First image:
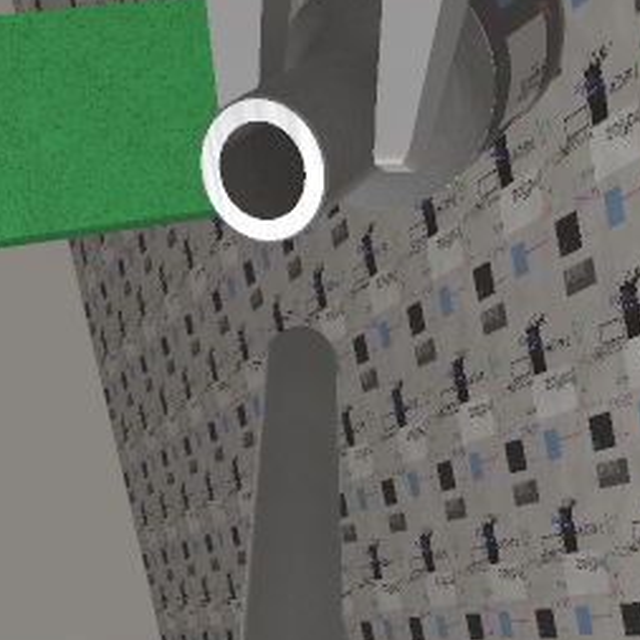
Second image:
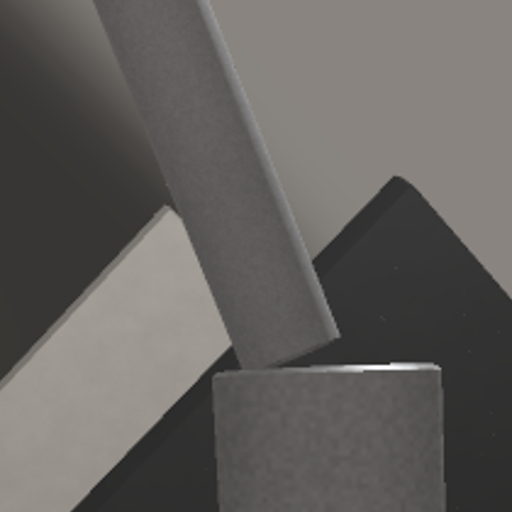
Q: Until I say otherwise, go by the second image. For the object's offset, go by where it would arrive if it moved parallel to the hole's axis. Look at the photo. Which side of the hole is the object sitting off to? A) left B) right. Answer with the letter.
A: A

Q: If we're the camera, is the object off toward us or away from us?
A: away from us

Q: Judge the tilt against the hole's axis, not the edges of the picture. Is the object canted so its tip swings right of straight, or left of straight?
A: Right

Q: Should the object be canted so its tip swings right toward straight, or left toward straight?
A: Left
